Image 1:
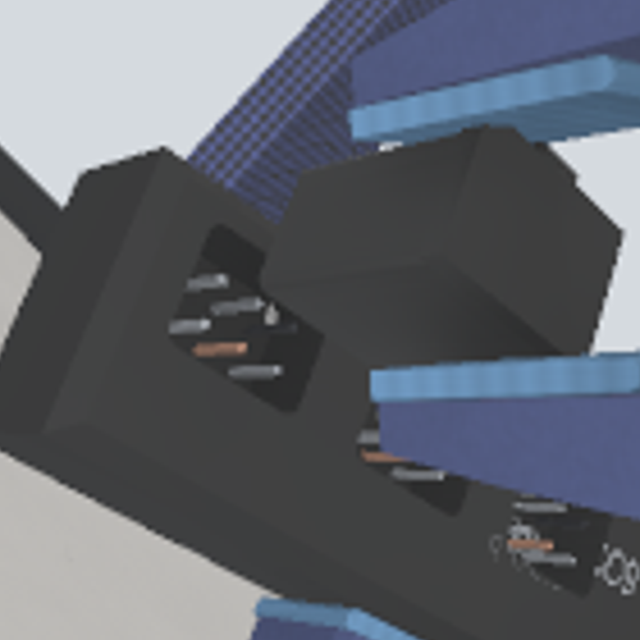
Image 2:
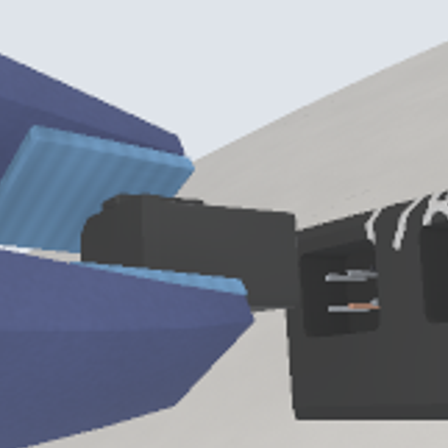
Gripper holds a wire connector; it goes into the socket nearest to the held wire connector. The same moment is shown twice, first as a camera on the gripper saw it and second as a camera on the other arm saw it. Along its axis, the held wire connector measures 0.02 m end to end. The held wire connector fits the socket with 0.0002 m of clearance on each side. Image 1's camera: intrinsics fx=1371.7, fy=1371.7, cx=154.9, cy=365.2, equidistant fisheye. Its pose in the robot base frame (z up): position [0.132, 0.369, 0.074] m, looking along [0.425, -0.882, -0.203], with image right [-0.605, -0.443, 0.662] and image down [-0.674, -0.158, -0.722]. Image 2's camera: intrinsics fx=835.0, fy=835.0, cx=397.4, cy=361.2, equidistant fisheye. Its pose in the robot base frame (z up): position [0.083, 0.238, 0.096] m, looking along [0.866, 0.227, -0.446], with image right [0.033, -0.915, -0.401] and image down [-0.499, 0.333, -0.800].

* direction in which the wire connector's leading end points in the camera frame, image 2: [0.71, -0.04, 0.70]
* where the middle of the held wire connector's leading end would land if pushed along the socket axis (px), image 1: [258, 283]
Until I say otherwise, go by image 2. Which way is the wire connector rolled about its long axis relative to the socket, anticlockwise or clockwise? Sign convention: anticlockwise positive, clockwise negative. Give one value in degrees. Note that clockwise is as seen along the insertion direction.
-1
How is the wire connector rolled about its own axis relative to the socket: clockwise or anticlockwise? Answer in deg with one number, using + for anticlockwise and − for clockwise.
-1
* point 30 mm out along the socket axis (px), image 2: [123, 290]
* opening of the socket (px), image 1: [255, 320]
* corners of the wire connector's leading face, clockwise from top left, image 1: [301, 164], [422, 258], [380, 376], [252, 286]
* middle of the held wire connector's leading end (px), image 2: [263, 265]
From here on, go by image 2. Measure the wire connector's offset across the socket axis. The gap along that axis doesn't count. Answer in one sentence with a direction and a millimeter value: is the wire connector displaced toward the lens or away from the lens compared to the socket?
It is displaced 1.4 mm away from the lens.
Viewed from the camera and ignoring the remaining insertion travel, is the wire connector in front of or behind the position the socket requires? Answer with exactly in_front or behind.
behind
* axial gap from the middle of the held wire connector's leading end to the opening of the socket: 10.7 mm
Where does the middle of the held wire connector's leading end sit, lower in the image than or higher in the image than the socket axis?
higher
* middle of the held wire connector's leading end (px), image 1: [342, 271]
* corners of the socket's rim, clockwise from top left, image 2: [298, 254], [373, 236], [380, 330], [304, 339]
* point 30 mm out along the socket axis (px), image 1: [526, 293]
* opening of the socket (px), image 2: [337, 290]
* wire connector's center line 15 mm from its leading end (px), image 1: [483, 250]
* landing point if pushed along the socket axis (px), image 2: [330, 267]
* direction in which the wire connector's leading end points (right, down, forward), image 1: [-0.55, 0.05, 0.84]
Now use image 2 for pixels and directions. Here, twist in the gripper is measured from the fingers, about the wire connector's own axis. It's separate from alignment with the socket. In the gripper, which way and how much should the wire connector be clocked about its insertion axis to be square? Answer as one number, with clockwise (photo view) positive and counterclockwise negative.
-32°
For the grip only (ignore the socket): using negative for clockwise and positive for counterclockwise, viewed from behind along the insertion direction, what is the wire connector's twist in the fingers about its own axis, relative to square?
-32°
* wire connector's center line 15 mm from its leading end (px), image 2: [152, 262]
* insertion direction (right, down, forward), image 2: [0.70, -0.05, 0.71]
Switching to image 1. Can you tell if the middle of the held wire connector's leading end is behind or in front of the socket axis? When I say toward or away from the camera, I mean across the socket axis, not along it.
behind
